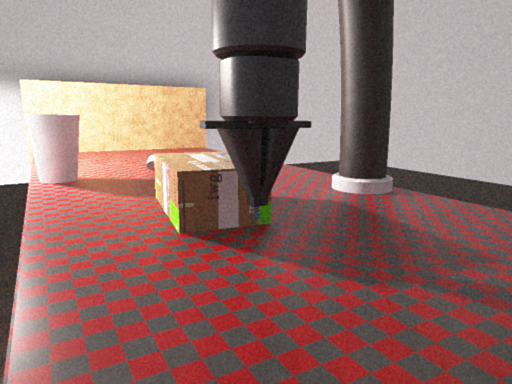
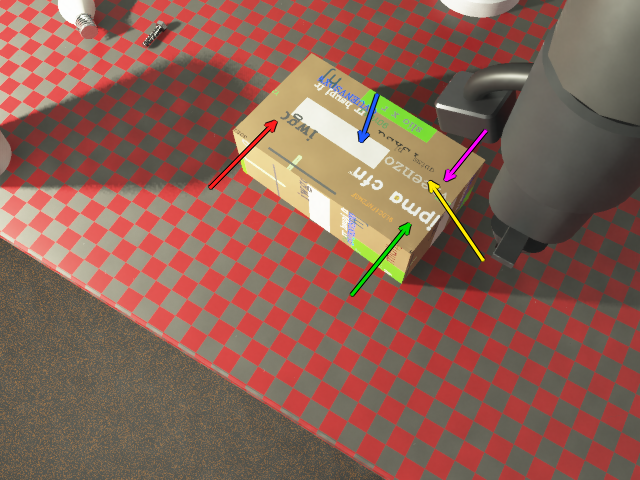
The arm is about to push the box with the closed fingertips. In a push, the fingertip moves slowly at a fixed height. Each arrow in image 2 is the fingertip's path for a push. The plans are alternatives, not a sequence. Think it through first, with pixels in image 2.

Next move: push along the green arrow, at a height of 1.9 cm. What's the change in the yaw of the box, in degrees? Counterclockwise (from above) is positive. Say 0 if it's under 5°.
Center of mass: (355, 165)
Path: (352, 294) to (408, 224)
Looking along the push, its line passes 6.1 cm right of the center of mass.
Pushing on the right turns it counterclockwise.
Answer: 27

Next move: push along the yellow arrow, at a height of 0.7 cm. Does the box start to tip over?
Center of mass: (355, 165)
Path: (482, 259) to (430, 182)
The push is 0.7 cm up, and the edge of the base is 9.3 cm past the center of mass.
Tipping takes table friction over about 13.3, and most tables have less.
Answer: No
